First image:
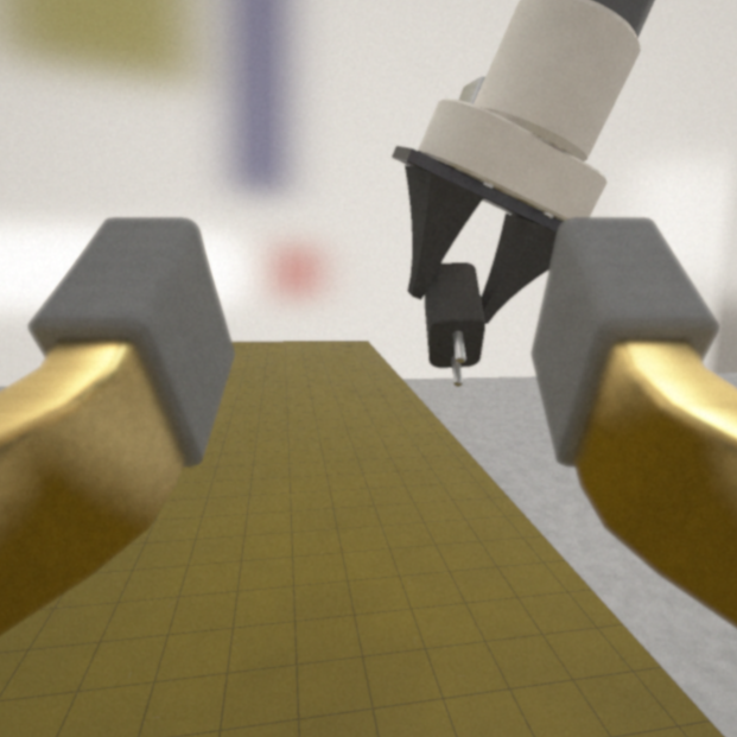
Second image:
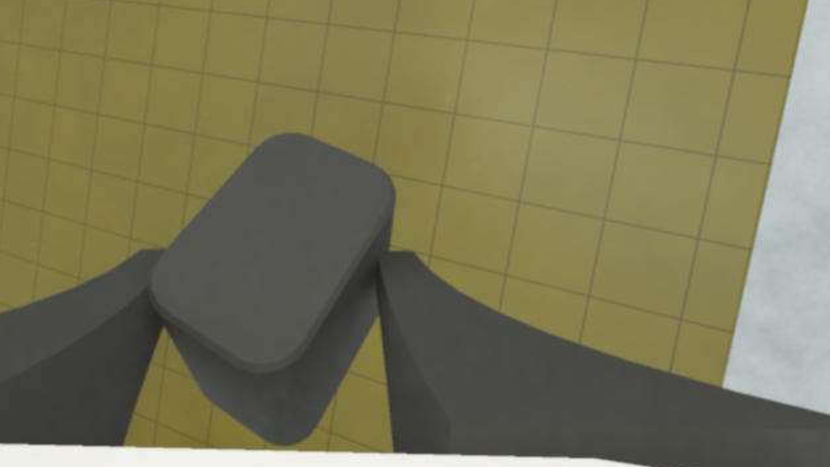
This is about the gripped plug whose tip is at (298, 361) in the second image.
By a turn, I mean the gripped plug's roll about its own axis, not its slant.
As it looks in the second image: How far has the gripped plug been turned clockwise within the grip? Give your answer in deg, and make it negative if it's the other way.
31

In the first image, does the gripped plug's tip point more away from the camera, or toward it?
Toward
